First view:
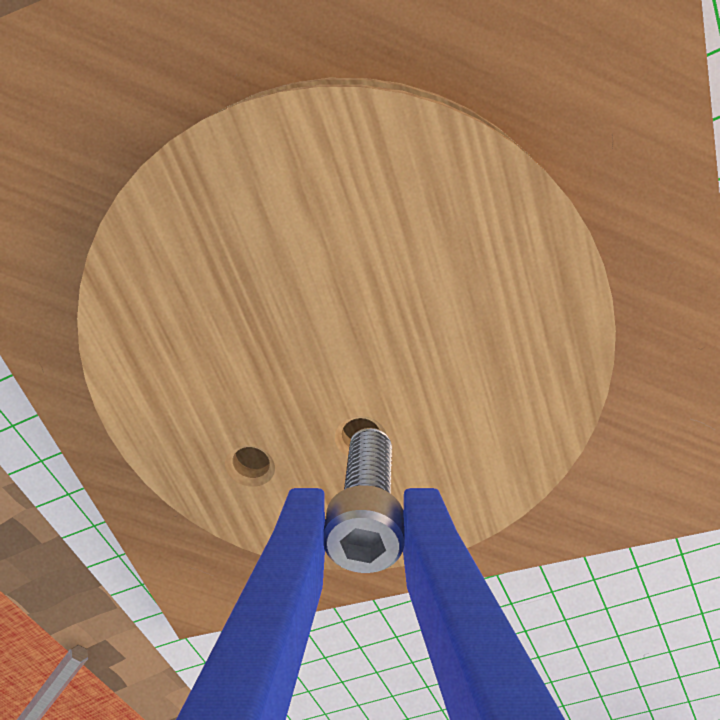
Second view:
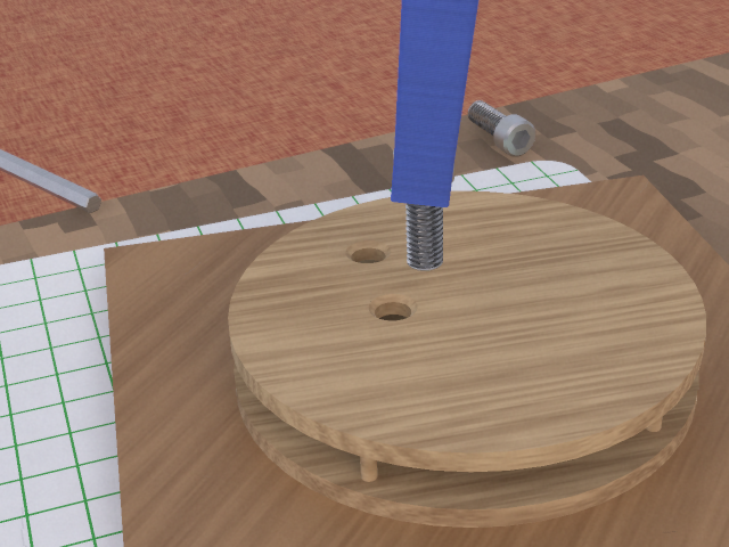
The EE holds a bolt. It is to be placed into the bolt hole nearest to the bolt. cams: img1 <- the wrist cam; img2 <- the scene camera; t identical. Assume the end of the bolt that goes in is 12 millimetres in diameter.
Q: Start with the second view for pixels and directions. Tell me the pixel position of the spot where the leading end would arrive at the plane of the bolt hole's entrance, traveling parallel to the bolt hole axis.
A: (425, 313)
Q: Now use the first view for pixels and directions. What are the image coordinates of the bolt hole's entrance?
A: (360, 438)
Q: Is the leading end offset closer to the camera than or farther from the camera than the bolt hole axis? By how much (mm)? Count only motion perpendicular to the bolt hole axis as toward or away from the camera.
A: 11.1 mm closer
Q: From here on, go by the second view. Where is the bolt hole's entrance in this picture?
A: (392, 307)
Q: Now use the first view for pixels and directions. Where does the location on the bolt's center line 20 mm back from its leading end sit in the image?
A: (367, 490)
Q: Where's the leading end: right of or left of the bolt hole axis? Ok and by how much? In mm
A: 3.0 mm right
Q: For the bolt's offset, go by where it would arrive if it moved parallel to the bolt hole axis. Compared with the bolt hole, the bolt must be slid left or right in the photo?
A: Left
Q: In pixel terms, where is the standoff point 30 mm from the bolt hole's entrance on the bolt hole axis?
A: (356, 500)
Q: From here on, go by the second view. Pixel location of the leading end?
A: (425, 262)
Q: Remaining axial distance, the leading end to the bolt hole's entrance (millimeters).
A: 19.6 mm
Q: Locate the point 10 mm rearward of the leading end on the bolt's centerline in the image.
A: (424, 235)
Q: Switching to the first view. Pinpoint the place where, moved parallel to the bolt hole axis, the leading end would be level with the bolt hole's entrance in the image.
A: (372, 408)
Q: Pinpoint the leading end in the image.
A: (370, 444)
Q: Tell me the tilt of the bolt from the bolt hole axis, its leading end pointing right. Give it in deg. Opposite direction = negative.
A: +1
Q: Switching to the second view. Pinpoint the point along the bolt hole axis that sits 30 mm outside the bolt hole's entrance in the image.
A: (390, 227)
